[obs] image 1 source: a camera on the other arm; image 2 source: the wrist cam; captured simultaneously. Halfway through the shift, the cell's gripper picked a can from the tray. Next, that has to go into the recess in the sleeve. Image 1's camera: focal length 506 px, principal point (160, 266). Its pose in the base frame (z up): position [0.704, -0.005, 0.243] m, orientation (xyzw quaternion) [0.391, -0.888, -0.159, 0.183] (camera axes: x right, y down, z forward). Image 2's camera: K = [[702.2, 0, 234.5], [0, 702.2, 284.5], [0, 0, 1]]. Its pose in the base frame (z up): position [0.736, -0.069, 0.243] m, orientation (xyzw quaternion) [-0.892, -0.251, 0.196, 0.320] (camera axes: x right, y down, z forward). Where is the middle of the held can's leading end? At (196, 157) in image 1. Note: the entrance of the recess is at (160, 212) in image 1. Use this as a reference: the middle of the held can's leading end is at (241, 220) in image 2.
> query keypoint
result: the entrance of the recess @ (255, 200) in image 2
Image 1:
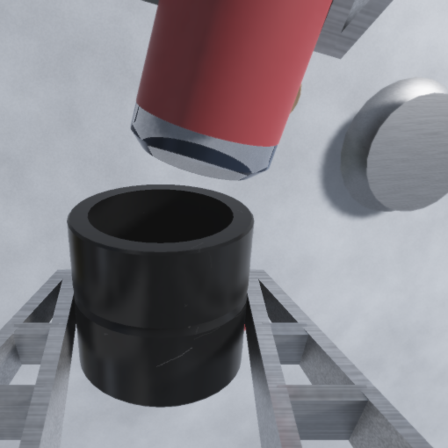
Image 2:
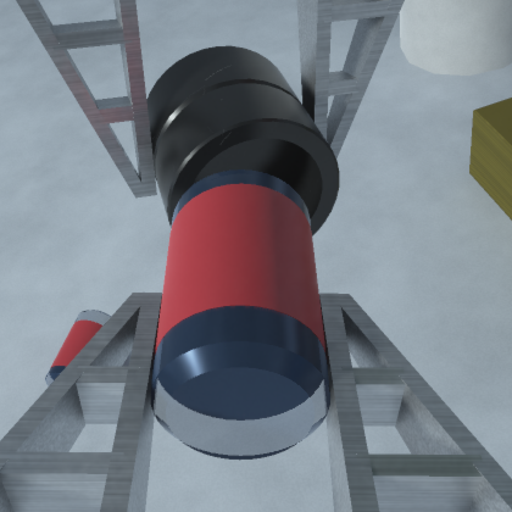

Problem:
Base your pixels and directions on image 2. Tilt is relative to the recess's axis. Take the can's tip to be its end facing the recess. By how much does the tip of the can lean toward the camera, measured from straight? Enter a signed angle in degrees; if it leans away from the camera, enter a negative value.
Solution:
-5.7°

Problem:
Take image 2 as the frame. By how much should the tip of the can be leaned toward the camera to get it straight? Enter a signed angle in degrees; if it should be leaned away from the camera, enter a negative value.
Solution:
5.7°

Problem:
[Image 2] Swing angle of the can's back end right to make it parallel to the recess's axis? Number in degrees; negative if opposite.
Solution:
13.6

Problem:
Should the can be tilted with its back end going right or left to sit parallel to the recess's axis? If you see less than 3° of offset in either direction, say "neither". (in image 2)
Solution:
right

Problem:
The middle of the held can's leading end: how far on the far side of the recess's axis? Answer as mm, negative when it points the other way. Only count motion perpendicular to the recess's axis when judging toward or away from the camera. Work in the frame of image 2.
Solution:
-6.0
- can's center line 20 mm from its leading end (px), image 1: (239, 13)
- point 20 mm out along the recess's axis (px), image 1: (160, 87)
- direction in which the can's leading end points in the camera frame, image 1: [-0.25, 0.85, 0.46]
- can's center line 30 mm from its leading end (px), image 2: (240, 363)
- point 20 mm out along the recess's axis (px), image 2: (290, 274)
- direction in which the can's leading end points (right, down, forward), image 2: [0.01, -0.67, 0.74]
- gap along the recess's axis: 10.6 mm
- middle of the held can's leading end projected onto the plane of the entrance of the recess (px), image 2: (225, 183)
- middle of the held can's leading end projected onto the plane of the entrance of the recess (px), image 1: (194, 222)

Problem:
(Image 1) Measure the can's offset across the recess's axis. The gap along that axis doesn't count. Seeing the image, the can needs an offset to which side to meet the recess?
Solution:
The left

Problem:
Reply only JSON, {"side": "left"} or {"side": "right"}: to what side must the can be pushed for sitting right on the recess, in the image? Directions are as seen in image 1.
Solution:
{"side": "left"}
